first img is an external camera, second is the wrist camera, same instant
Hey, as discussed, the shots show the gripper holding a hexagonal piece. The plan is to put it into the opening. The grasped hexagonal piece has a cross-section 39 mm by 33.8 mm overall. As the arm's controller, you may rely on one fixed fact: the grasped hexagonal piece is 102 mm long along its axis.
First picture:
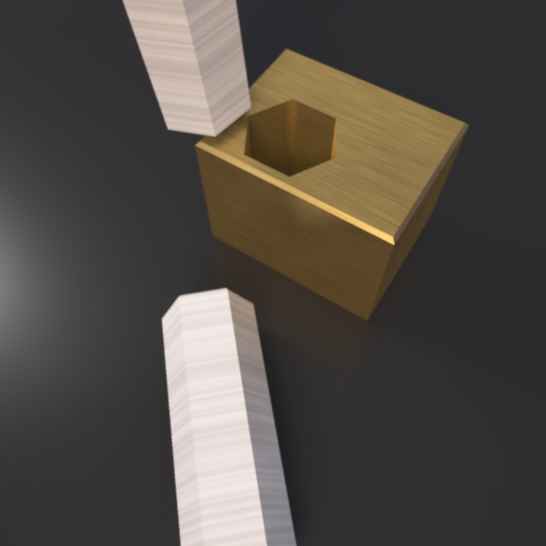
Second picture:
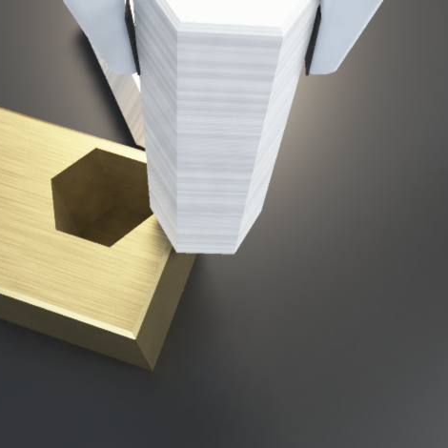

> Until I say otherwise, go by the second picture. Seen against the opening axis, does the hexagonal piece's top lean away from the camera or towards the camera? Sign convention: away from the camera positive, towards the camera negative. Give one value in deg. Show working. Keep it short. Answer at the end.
Tip at [205, 210]
50 mm back along its center line: [214, 126]
If it were straight, that would be at [205, 134]
The difference has a component of 6.5 px away from the camera
At about 3.14 px/mm, that's 6.5 / 3.14 = 2.1 mm
Its top leans asin(2.1 / 50) = 2° that way, so its tip points towards the camera
Answer: 2
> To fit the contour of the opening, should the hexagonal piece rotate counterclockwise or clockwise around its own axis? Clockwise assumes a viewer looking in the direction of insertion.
Clockwise
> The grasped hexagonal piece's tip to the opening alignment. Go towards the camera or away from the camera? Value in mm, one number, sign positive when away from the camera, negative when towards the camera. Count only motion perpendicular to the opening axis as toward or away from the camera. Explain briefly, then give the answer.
The second picture: tip at [205, 210], opening at [102, 195]
The first picture: tip at [205, 103], opening at [291, 136]
Let g be the gap along the axis, d the offset away from the second picture's camera, and s the offset to the right in the second picture
s ≈ 34.9 mm
In the second picture it looks -17.2 mm out along the axis: 0.47 g + 0.87 d - 0.15 s = -17.2
In the first picture it looks 12.1 mm out along the axis: 0.69 g - 0.72 d - 0.01 s = 12.1
Solving: g = 2.4 mm, d = -15.0 mm
Answer: 15.0
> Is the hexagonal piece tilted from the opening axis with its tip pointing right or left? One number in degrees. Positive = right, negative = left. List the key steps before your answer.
Tip at [205, 210]
50 mm back along its center line: [214, 126]
If it were straight, that would be at [205, 134]
The difference has a component of 10.7 px right
At about 3.62 px/mm, that's 10.7 / 3.62 = 3.0 mm
Its top leans asin(3.0 / 50) = 3° that way, so its tip points left
Answer: -3
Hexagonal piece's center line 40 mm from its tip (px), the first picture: [183, 15]
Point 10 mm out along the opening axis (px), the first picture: [291, 117]
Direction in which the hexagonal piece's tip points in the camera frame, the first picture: [0.07, 0.45, 0.89]
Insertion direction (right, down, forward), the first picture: [0.01, 0.49, 0.87]
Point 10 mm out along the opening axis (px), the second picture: [97, 182]
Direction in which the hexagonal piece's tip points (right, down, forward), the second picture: [-0.07, 0.44, 0.90]
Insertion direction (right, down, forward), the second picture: [-0.02, 0.39, 0.92]
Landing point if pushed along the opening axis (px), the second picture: [205, 213]
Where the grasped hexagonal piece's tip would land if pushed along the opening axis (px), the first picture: [205, 107]
